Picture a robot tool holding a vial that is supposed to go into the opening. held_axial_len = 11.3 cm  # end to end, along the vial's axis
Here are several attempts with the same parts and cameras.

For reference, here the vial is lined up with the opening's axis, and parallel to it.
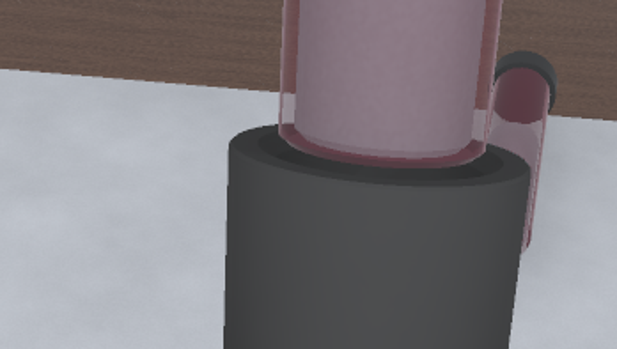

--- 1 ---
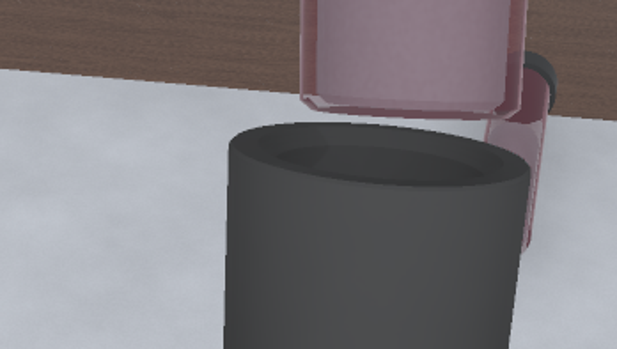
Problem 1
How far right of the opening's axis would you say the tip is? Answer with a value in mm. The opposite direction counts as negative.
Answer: 3
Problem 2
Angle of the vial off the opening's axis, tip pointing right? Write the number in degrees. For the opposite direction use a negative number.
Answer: 2.7
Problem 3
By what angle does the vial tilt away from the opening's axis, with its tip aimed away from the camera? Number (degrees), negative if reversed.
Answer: -6.5
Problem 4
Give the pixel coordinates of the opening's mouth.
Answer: (381, 151)

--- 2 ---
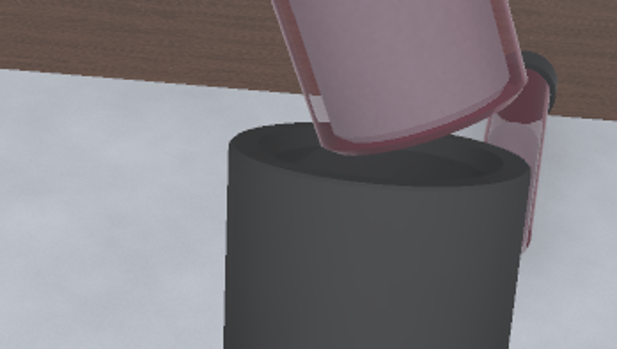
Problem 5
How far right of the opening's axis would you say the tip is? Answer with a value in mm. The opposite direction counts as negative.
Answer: 5
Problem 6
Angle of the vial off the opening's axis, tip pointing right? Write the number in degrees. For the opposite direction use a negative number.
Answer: 22.0
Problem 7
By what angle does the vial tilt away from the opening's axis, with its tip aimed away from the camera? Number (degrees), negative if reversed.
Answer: 3.7
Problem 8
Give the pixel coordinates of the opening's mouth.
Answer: (381, 151)
